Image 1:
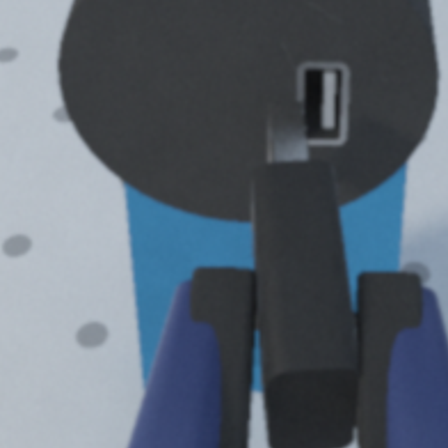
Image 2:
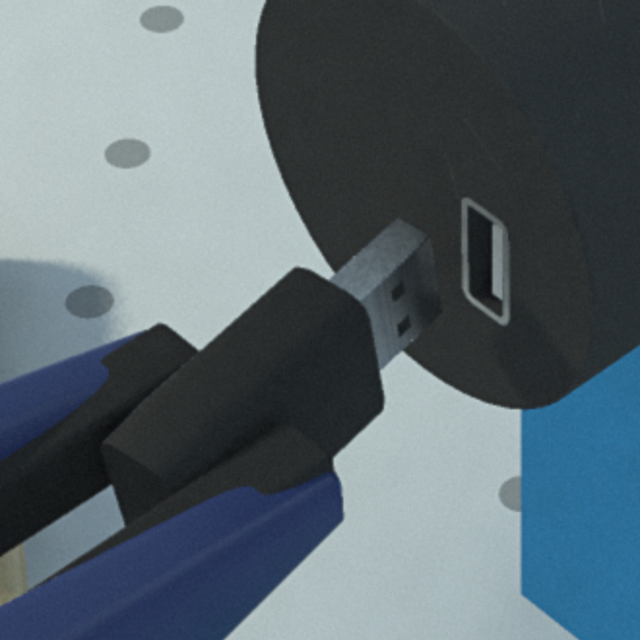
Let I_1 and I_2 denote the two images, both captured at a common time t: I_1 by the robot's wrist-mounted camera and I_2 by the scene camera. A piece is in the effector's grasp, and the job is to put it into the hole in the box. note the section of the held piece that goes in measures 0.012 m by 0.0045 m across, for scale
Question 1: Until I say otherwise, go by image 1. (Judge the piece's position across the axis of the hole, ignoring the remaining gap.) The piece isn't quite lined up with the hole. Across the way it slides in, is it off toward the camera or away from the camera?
away

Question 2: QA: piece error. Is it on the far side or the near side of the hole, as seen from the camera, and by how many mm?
Far side, 1 mm

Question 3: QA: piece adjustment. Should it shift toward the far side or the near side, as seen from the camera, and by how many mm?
Near side, 1 mm

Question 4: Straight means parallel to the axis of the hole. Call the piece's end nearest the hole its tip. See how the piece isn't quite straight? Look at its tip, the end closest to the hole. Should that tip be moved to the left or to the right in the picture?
Right

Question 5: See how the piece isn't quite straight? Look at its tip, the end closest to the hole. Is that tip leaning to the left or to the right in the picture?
Left

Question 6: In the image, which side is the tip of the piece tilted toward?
Left

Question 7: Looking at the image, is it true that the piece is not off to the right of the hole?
Yes

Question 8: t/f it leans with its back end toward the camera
false
